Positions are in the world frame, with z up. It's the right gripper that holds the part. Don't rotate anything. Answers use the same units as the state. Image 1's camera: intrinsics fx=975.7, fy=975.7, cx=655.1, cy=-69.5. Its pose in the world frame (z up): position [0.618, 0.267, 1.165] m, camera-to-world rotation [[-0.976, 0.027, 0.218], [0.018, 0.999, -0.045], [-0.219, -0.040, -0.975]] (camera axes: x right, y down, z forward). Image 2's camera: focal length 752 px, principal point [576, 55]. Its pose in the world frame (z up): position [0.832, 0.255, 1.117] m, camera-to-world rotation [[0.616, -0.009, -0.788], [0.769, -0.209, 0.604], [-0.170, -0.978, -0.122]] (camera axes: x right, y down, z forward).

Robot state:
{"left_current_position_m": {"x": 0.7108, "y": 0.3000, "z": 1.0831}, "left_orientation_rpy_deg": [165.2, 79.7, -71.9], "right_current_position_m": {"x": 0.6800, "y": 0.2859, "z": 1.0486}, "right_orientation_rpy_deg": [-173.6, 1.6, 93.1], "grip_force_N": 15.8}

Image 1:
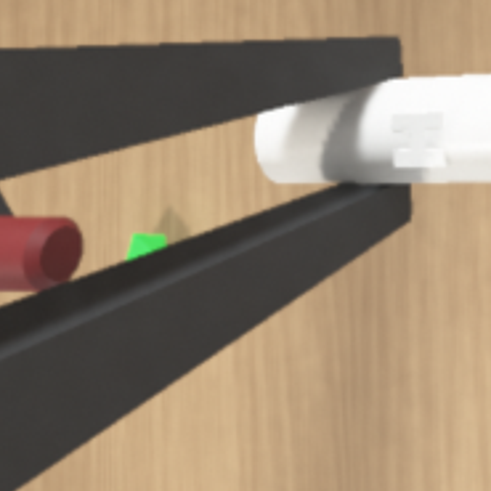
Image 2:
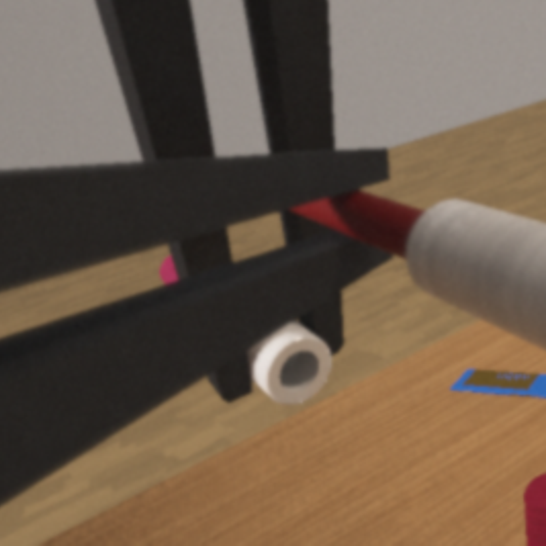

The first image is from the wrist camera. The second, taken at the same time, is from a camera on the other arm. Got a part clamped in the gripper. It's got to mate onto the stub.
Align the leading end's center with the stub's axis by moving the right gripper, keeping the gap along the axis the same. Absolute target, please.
{"x": 0.6806, "y": 0.2919, "z": 1.0813}

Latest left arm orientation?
[165.2, 79.7, -71.9]
